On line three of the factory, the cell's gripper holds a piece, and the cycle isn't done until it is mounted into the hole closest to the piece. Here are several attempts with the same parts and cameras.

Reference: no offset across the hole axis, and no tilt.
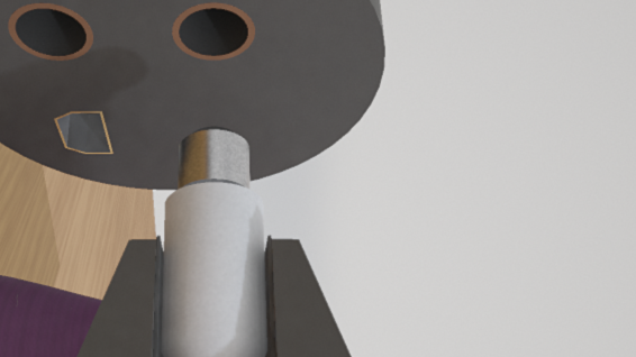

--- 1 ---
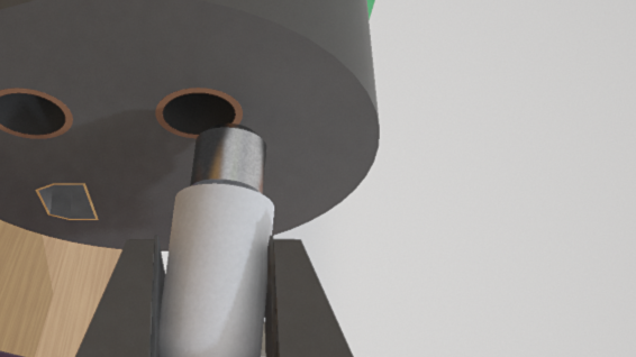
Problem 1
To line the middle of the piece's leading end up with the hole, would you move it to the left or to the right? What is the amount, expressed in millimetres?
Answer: 6.3 mm left

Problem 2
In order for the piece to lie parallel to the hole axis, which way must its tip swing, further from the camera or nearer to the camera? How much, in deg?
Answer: 5° further

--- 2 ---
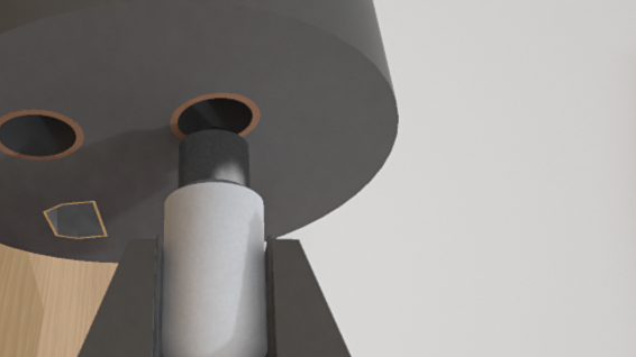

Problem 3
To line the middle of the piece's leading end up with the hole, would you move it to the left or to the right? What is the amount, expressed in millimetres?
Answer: 0.7 mm right

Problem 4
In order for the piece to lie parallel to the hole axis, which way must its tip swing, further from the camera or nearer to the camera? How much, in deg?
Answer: 1° nearer

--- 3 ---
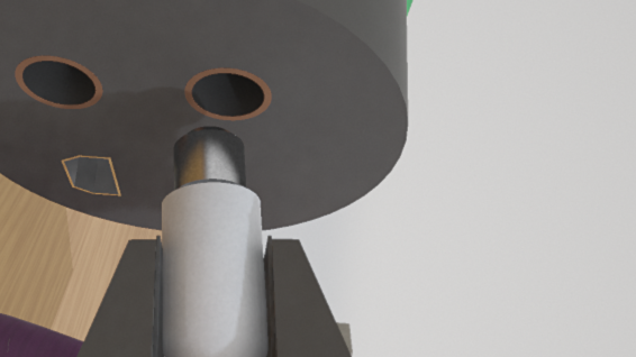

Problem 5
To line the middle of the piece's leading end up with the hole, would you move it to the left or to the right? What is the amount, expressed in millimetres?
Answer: 2.9 mm right

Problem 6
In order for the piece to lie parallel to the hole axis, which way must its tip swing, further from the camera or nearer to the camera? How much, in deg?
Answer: 0°
